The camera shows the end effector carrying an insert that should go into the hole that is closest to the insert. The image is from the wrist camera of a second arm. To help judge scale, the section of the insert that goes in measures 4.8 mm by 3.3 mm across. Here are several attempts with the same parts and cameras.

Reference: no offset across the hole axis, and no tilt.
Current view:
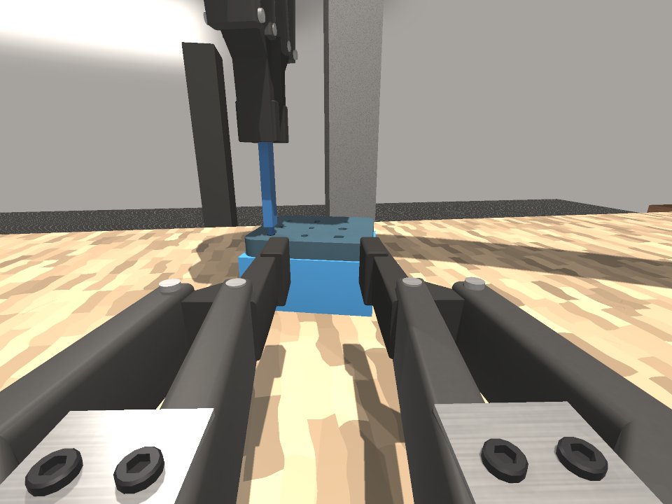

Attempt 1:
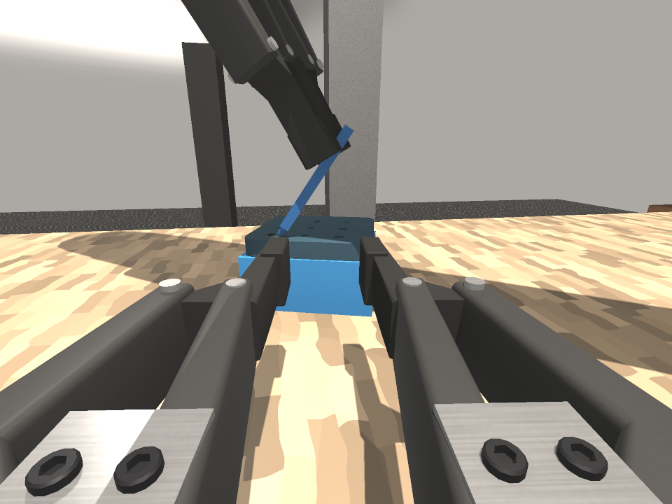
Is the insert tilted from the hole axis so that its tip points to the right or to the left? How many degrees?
32.8° left
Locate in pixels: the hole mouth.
(271, 234)
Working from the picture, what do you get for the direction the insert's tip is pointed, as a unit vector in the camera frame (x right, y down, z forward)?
[-0.57, 0.76, 0.32]

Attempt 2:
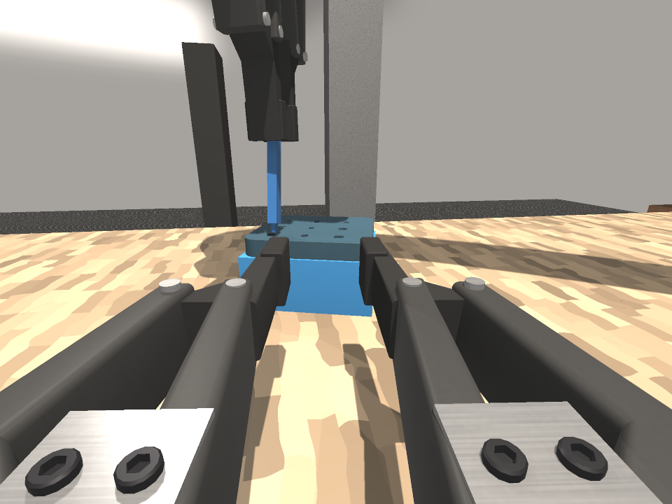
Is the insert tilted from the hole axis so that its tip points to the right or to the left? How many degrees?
3.3° left
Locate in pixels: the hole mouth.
(271, 234)
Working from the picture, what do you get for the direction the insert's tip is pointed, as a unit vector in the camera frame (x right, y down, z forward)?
[-0.02, 0.99, 0.12]

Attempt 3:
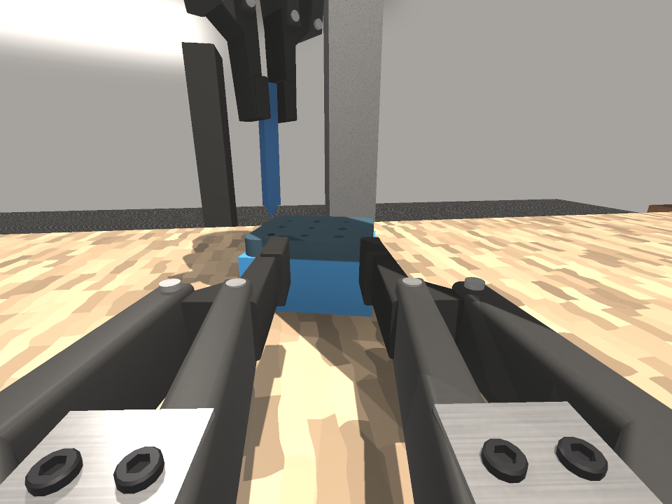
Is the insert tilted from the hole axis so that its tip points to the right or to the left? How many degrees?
1.0° left
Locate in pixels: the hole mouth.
(271, 234)
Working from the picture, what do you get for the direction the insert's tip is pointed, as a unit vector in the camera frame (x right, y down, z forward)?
[-0.02, 0.95, 0.30]

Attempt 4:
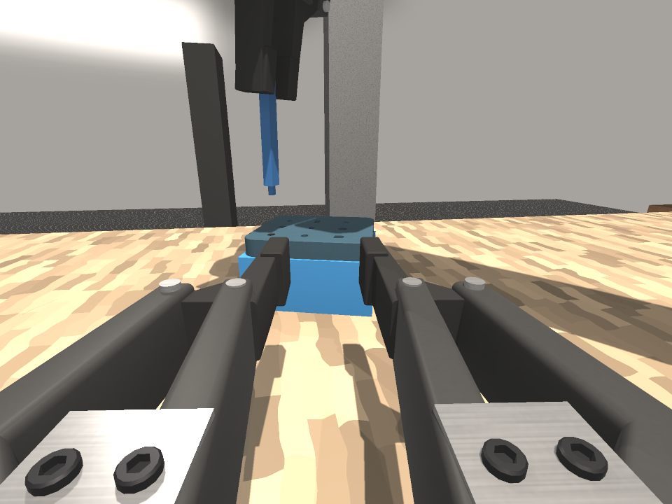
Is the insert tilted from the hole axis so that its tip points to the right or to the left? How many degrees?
0.7° left
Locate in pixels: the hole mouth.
(271, 234)
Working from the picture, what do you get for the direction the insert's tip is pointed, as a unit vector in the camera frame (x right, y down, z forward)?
[-0.02, 0.94, 0.34]
